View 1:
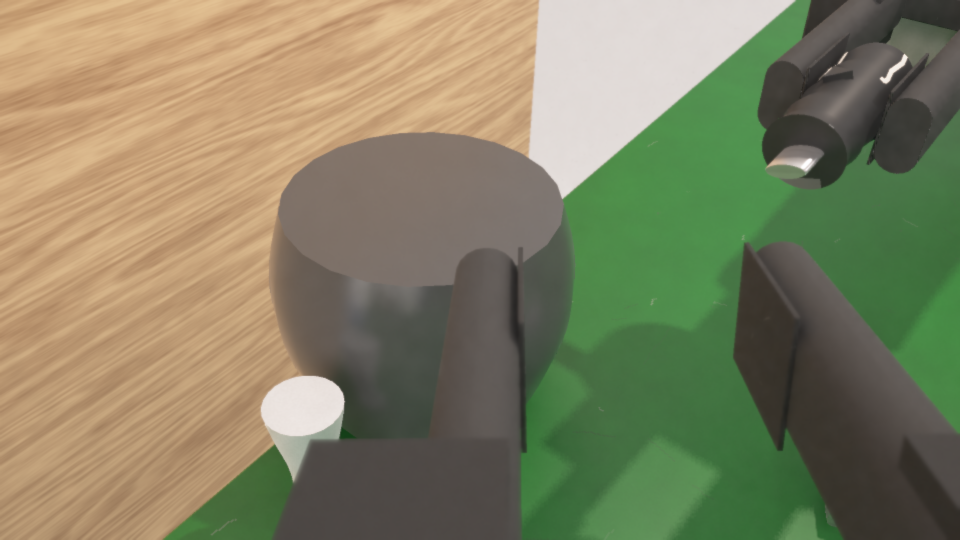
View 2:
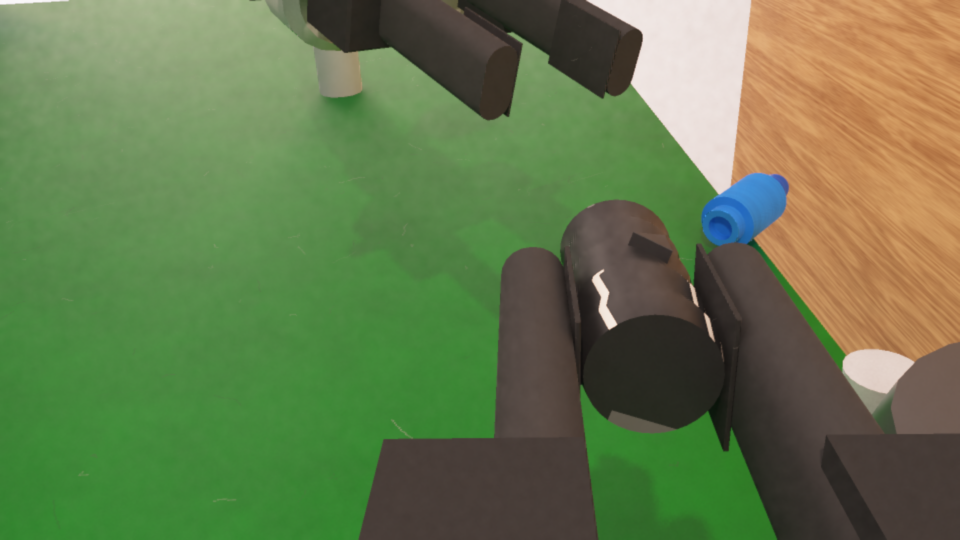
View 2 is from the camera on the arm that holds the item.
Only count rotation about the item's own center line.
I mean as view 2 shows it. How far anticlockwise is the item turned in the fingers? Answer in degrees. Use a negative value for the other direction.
-20
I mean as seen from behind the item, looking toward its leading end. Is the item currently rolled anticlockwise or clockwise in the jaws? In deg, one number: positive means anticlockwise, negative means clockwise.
-20
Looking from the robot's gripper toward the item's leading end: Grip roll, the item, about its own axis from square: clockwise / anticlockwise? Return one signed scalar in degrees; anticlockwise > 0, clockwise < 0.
-20
